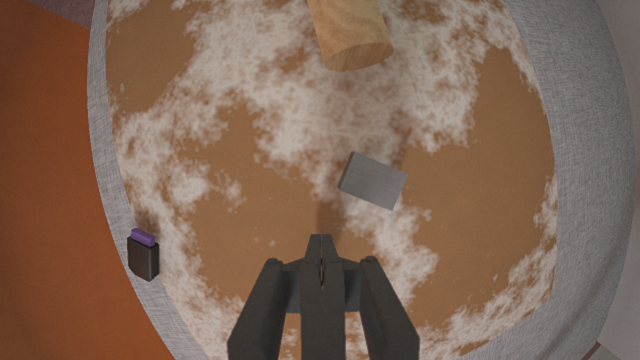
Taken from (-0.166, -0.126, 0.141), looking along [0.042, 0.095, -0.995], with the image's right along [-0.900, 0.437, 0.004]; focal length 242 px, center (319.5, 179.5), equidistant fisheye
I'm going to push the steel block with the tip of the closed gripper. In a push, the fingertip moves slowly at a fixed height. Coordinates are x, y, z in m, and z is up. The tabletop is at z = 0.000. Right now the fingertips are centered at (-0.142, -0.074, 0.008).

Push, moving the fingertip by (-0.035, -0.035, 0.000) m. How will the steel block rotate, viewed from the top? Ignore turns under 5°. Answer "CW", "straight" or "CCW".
CW

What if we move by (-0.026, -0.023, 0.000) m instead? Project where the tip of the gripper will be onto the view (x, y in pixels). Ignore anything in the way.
(344, 197)

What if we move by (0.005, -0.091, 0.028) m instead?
(225, 106)

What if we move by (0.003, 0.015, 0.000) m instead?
(327, 272)

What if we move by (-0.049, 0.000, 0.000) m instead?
(396, 215)

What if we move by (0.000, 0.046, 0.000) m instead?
(351, 306)
